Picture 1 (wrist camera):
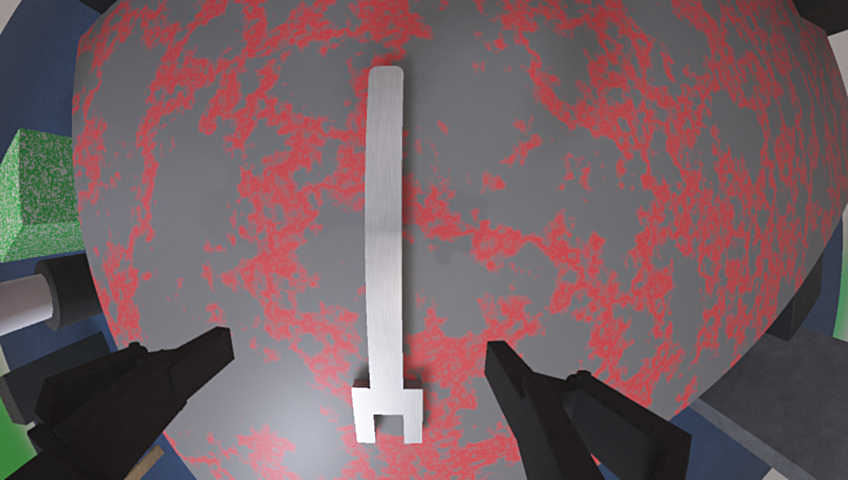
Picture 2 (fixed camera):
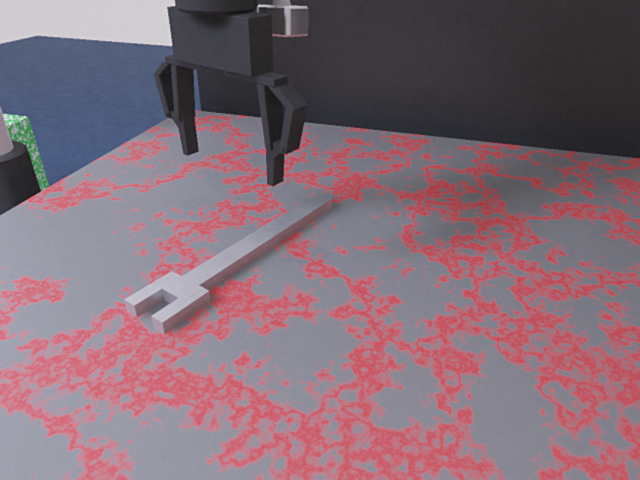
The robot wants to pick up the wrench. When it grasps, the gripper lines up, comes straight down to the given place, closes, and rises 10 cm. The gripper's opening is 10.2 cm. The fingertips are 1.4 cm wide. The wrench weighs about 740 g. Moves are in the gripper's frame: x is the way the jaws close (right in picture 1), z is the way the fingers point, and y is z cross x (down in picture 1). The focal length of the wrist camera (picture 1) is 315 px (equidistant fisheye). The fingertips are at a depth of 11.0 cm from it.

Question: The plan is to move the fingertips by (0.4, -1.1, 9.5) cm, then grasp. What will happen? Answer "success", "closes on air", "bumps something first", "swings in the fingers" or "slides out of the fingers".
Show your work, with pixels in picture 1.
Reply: Open fingertips: (307, 276) and (459, 280)
Their height above the table: 0.6 cm
Way in: clear.
The fingers overlap it by 0.7 cm from their tips.
Width at the pads: 2.2 cm
Once gripped, the pads press on it head-on.
Weight: about 740 g
Center of mass: (384, 290), 0.8 cm horizontally from the middle of where it's gripped
The pads can hold that.
Answer: success

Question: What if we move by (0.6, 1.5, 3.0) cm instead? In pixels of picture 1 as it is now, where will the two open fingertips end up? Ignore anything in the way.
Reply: (276, 351) and (481, 358)

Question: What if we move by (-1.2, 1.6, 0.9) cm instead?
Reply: (225, 363) and (448, 381)

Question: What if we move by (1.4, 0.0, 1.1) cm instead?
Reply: (271, 338) and (511, 345)

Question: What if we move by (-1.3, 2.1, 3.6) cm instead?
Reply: (250, 352) and (440, 364)
